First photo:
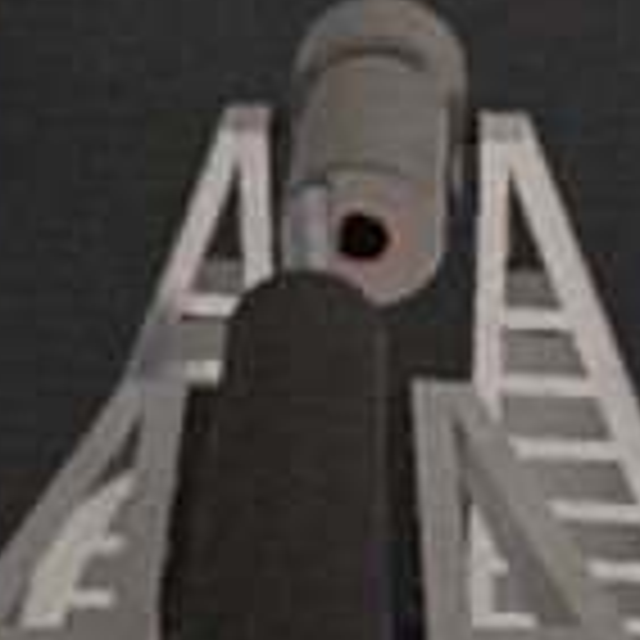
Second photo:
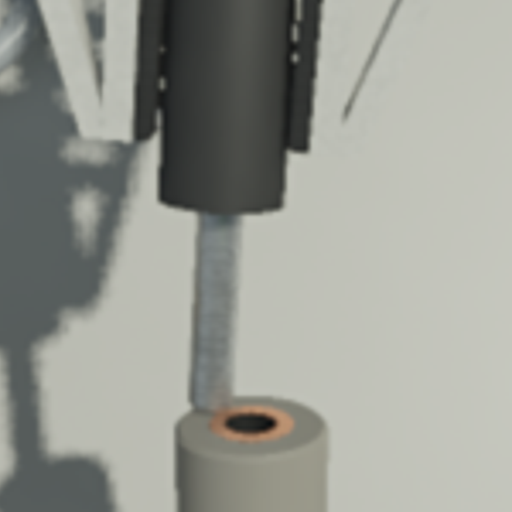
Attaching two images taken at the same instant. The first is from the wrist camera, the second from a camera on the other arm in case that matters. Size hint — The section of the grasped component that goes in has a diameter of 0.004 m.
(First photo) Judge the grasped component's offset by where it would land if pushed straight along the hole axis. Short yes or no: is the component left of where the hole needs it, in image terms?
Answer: Yes
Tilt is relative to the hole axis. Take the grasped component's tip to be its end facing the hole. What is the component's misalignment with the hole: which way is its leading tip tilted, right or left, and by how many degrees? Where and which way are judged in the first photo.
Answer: Left, 3.1 degrees
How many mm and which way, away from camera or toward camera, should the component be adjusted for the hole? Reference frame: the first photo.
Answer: 2.4 mm away from the camera.
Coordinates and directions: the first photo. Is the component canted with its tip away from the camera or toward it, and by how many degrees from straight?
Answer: Tip away from the camera, 3.1°
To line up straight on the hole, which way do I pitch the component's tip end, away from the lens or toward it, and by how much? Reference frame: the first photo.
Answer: Toward the lens, 3.1°
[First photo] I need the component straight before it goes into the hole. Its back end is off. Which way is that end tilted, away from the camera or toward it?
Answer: Toward the camera.
